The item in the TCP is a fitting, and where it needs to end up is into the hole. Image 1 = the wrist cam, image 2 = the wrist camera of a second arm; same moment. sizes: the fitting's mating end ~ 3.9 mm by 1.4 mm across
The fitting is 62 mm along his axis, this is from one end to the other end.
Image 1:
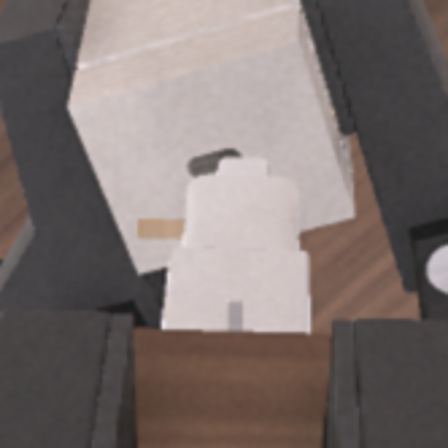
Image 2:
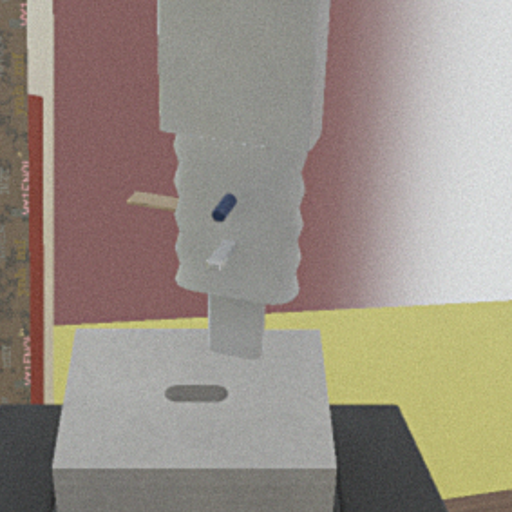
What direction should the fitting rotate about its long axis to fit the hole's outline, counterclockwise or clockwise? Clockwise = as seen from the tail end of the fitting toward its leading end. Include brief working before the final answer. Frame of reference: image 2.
Across its leading end, its midline runs from (208, 345) to (262, 356)
Matched to the hole, that would run from (207, 350) to (263, 351)
So it's rolled about 19° clockwise
So: Counterclockwise

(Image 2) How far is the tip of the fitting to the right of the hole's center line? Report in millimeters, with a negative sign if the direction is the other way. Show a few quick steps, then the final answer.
Leading end at (235, 351), hole at (196, 393)
Gap along the axis ≈ 3.0 mm
Pushed straight in, it lands at (235, 387)
Its miss has a component of 38.6 px right
Scale that way ≈ 14.5 px/mm
Offset = 38.6 / 14.5 = 2.7 mm
So: 2.7

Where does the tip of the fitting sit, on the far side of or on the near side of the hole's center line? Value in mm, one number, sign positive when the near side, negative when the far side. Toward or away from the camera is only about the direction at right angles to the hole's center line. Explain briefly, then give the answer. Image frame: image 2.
Image 2: leading end at (235, 351), hole at (196, 393)
Image 1: leading end at (244, 165), hole at (214, 163)
Let g be the gap along the axis, d the offset away from image 2's camera, and s the offset to the right in image 2
s ≈ 2.7 mm
In image 2 it looks 2.8 mm out along the axis: 0.79 g + 0.61 d - 0.01 s = 2.8
In image 1 it looks 0.0 mm out along the axis: 0.49 g - 0.81 d - 0.32 s = 0.0
Solving: g = 3.0 mm, d = 0.7 mm
So: -0.7

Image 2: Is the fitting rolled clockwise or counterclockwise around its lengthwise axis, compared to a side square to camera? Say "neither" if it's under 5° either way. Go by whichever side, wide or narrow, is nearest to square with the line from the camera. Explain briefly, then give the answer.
Across its leading end, its midline runs from (208, 345) to (262, 356)
Square to the camera, that would run from (207, 350) to (263, 351)
So it's rolled about 17° clockwise
So: Clockwise

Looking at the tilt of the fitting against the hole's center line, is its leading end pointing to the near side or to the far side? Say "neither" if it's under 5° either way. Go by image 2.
neither

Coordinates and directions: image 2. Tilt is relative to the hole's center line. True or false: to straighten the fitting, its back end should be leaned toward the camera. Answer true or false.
true
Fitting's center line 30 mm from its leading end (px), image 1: (233, 393)
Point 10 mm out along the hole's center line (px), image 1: (210, 231)
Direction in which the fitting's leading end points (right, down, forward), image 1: [0.02, -0.56, 0.83]
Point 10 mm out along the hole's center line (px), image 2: (194, 267)
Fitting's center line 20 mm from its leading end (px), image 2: (242, 54)
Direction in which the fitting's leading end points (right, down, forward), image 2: [-0.02, 0.80, 0.60]
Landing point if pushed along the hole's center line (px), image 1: (244, 146)
